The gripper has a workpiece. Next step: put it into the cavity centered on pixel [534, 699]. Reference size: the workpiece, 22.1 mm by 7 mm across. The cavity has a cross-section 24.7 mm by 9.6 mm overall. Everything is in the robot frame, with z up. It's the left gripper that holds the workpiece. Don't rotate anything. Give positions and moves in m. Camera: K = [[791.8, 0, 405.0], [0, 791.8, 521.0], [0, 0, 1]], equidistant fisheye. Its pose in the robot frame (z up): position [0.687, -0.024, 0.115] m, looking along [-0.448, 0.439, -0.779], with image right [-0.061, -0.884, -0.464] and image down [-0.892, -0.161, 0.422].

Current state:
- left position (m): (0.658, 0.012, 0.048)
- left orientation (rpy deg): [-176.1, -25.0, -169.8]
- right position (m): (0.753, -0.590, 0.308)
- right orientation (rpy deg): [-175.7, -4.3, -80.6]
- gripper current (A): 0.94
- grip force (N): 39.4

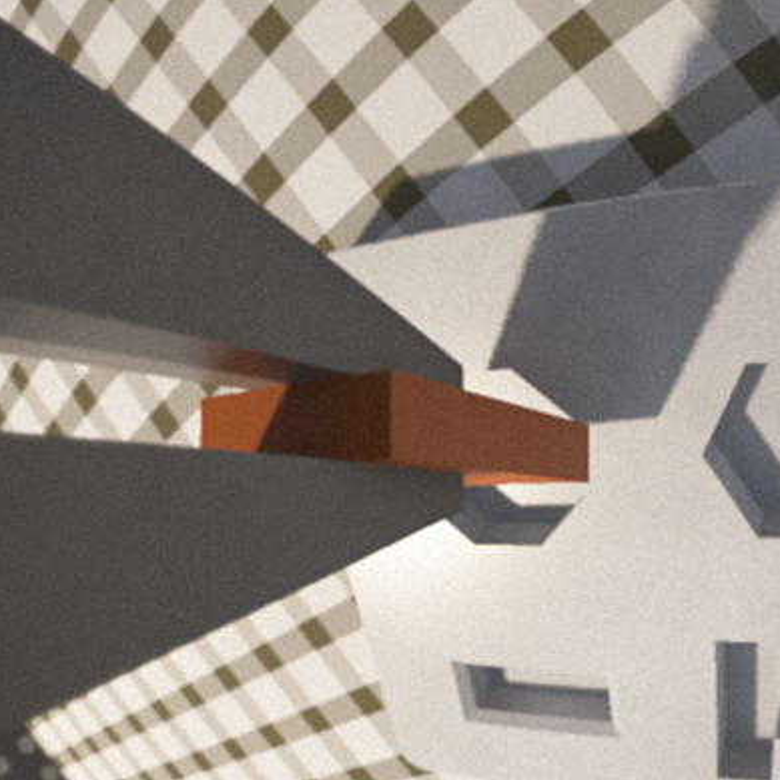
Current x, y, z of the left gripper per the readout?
(0.658, 0.012, 0.048)
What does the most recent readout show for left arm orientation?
[-176.1, -25.0, -169.8]
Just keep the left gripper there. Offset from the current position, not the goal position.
(0.000, 0.000, 0.000)
